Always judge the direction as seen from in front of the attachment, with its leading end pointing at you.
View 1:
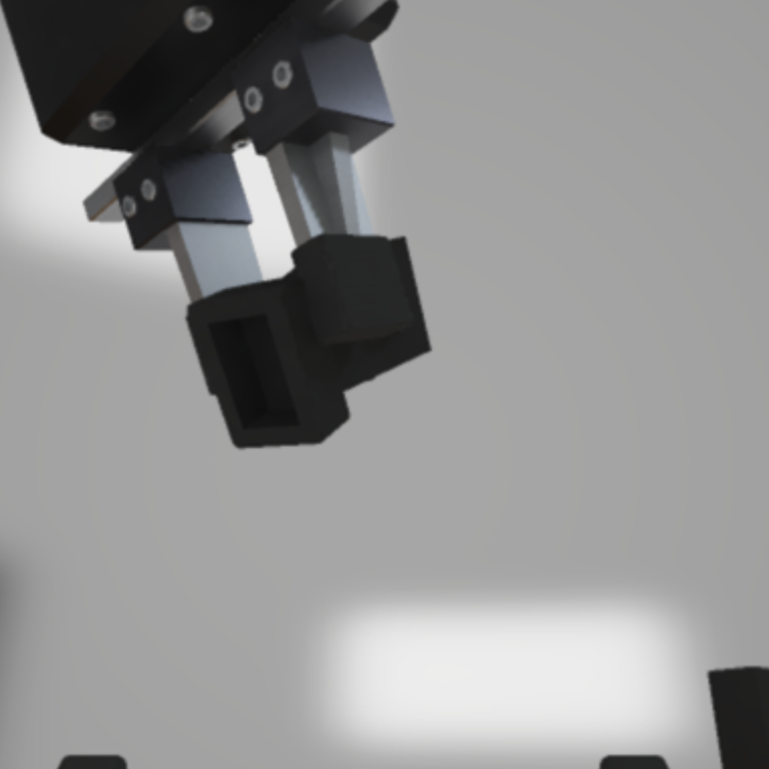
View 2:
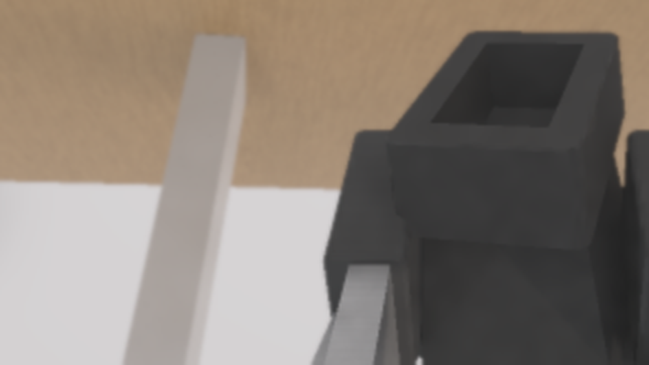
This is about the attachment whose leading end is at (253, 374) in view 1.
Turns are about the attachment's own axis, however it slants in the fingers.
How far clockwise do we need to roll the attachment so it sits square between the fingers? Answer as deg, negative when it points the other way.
-15

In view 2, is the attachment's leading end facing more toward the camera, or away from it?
Toward

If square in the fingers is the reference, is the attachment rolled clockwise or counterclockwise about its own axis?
Clockwise
